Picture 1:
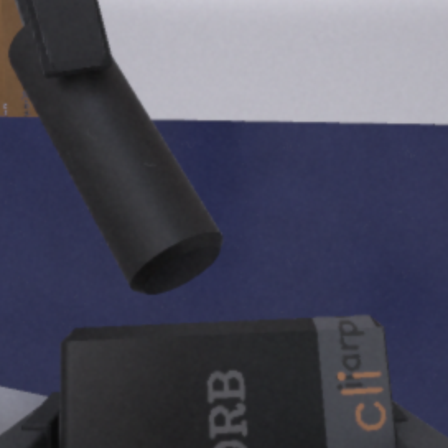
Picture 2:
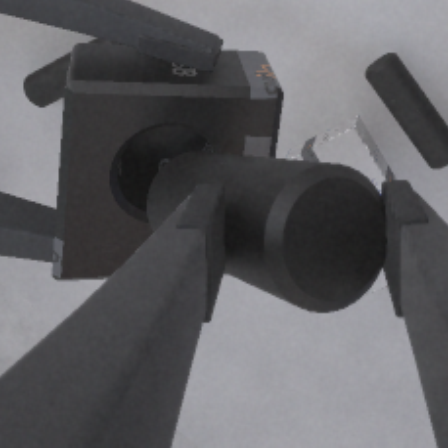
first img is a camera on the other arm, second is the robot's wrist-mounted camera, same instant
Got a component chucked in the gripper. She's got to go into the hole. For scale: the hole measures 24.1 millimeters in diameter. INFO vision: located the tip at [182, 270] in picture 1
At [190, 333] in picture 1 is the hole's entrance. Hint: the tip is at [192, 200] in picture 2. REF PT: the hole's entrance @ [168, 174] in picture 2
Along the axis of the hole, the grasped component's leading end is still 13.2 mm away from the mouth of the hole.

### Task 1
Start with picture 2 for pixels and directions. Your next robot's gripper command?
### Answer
Tilt the component's back end 17° to the left and 23° away from the viewer, pivoting on its tip. Shift the component 4.7 mm to the left. Then push it straight in.
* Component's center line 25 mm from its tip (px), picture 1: [128, 177]
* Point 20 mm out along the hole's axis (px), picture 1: [186, 233]
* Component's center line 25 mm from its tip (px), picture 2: [232, 210]
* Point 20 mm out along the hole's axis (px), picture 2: [172, 219]
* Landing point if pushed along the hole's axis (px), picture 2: [187, 171]
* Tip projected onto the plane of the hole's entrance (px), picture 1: [184, 334]
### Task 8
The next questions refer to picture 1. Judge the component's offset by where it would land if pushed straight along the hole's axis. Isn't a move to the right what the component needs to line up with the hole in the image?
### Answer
Yes
